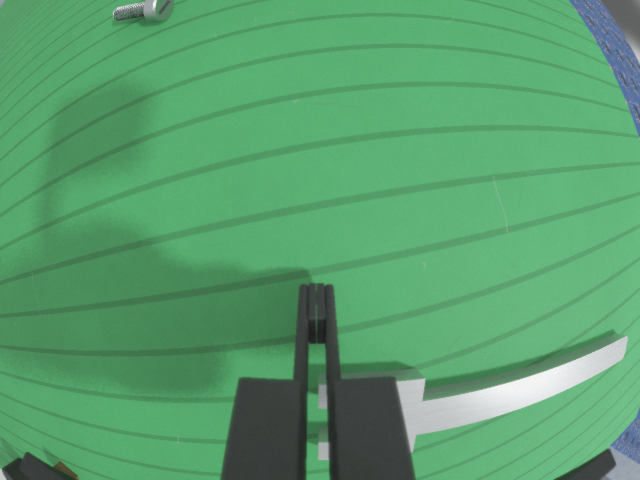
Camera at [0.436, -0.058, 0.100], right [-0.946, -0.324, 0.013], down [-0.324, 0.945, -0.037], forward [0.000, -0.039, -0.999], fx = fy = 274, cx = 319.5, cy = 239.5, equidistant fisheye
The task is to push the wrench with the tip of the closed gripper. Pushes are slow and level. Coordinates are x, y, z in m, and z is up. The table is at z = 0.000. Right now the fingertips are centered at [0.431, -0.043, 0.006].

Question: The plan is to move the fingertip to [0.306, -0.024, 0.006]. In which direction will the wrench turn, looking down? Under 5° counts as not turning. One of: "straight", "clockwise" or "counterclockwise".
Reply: straight

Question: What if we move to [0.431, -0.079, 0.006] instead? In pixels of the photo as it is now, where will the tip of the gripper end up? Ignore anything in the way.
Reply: [350, 196]
